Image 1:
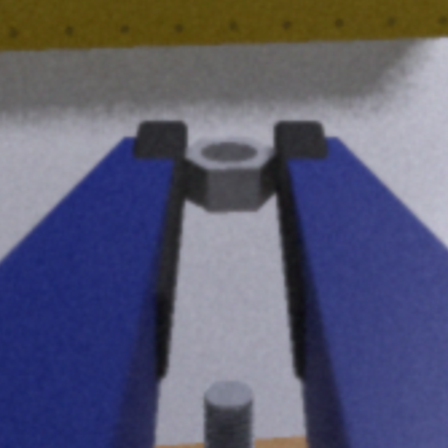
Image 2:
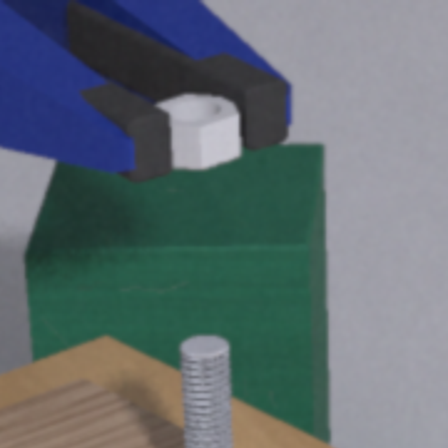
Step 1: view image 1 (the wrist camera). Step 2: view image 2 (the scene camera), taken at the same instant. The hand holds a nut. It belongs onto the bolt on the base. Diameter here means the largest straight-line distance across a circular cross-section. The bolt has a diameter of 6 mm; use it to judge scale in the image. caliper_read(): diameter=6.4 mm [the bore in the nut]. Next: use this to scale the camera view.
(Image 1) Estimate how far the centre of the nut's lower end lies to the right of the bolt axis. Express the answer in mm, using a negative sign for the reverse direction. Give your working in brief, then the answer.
Bottom at [228, 196], bolt at [229, 393]
Gap along the axis ≈ 23.6 mm
Pushed straight on, it lands at [228, 393]
Its miss has a component of 0.2 px to the left
Scale that way ≈ 8.72 px/mm
Offset = 0.2 / 8.72 = 0.0 mm
Final answer: 0.0
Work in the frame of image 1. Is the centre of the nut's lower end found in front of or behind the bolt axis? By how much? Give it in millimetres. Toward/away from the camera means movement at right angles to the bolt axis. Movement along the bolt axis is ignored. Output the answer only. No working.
0.0 mm
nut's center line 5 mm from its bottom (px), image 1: [228, 153]
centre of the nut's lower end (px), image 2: [195, 153]
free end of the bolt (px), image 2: [204, 345]
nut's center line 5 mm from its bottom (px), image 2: [193, 111]
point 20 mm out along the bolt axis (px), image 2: [196, 184]
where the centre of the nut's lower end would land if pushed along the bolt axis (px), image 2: [204, 345]
